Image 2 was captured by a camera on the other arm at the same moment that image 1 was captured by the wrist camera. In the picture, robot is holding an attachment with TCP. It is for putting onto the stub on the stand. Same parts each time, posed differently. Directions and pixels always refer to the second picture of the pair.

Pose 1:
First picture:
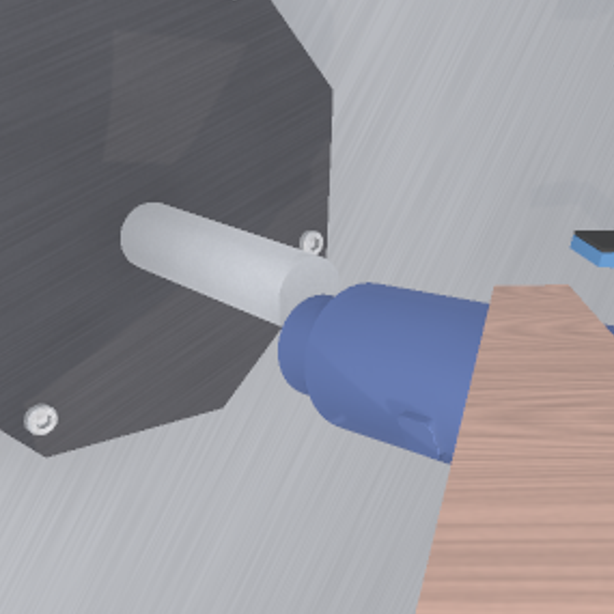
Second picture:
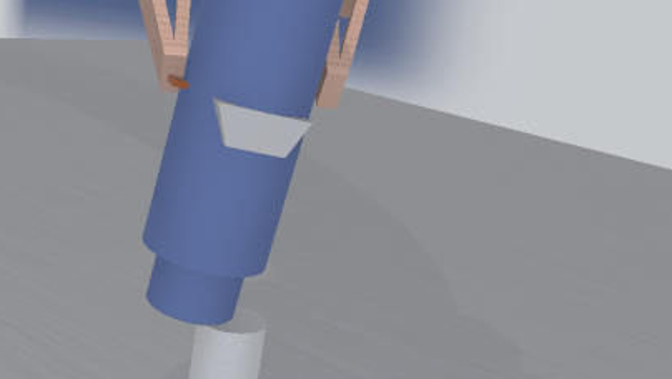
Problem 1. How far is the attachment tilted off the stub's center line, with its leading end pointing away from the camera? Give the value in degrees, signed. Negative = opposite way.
-1

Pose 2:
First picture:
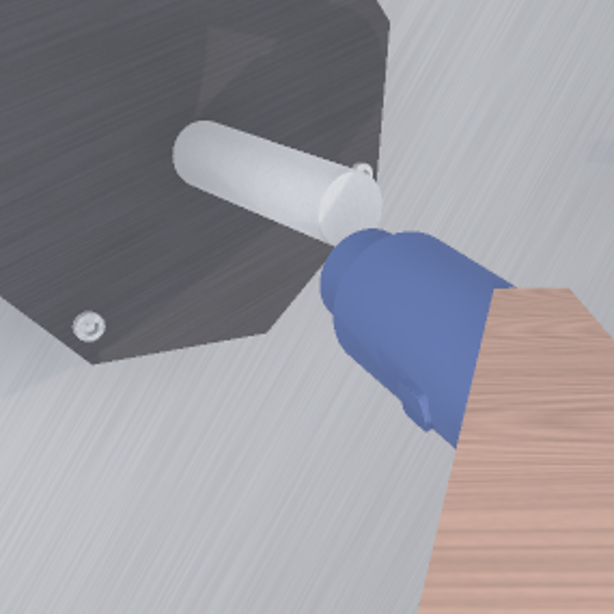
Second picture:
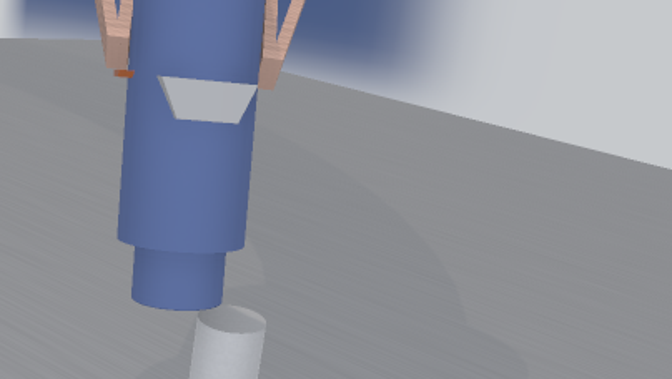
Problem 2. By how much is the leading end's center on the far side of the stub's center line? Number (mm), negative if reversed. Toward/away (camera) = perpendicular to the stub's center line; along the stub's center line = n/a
-0.7
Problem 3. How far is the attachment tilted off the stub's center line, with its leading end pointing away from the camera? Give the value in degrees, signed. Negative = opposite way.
-9
